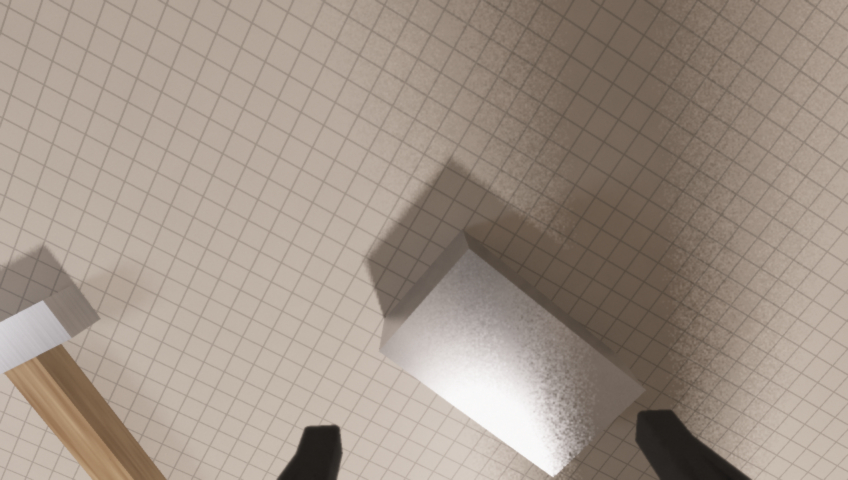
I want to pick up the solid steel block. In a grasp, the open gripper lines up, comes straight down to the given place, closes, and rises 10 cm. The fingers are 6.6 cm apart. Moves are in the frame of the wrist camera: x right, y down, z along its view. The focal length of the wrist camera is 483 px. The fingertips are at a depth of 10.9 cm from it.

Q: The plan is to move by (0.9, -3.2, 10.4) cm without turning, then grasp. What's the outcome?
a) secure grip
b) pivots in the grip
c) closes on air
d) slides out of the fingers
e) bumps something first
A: d

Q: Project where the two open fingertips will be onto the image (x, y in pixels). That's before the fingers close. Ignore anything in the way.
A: (402, 268) and (552, 261)

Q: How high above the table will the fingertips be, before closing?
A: 2.8 cm
